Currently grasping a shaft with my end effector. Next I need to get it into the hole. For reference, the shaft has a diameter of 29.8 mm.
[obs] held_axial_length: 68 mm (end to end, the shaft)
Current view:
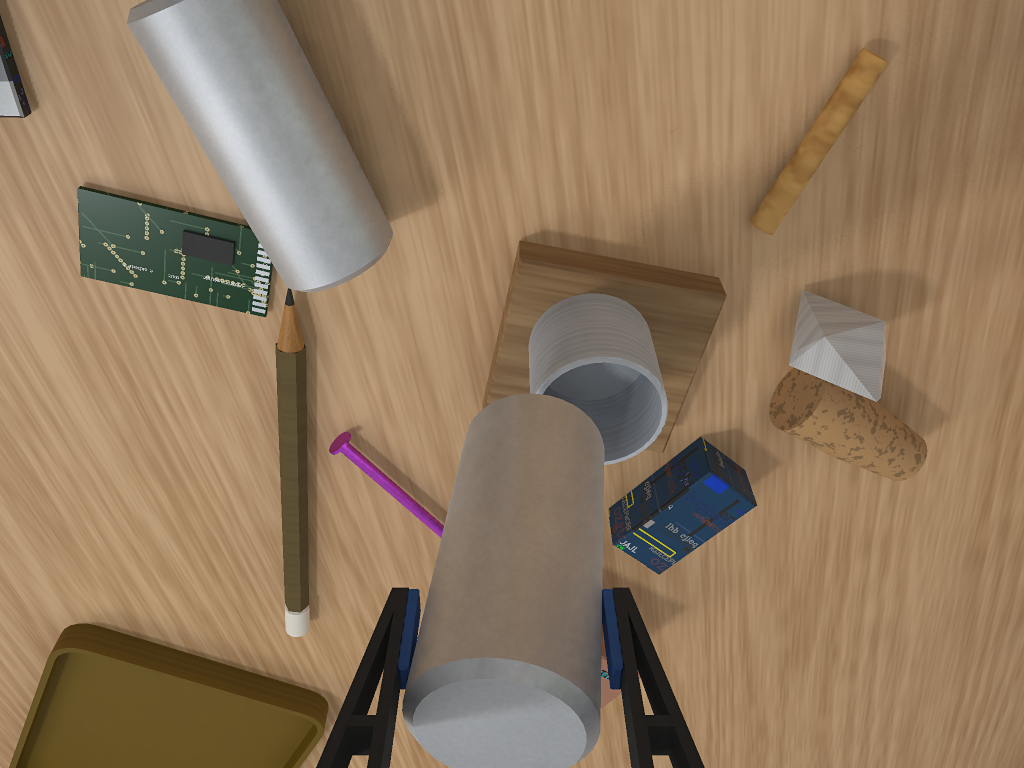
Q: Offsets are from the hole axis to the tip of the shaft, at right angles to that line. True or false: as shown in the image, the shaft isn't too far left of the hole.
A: False
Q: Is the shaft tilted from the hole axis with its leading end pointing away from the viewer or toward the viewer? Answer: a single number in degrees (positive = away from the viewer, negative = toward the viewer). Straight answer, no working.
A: +1.5
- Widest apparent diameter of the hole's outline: 126 px
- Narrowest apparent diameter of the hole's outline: 98 px
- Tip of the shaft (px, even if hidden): (534, 445)
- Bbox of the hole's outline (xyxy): [537, 362, 661, 462]
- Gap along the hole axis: 22 mm
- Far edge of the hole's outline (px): (602, 461)
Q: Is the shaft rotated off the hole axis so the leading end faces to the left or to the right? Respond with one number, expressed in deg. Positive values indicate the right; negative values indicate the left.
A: +5.6
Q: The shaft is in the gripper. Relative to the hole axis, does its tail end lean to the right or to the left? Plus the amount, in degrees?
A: Left, 5.6 deg
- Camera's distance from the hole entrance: 20.2 cm
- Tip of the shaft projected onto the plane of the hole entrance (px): (532, 384)
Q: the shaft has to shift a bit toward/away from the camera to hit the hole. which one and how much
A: away, 11 mm
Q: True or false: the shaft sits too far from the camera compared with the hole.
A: False
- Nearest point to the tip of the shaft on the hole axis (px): (608, 476)
